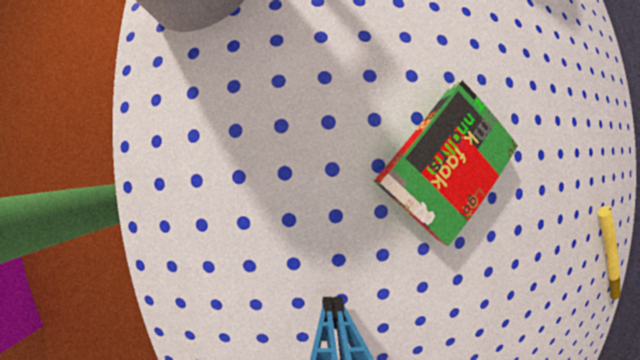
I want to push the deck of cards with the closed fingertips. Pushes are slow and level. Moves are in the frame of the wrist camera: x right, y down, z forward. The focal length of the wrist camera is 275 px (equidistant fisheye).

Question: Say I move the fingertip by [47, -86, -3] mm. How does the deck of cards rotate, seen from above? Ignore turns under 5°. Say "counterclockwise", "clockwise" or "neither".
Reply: clockwise
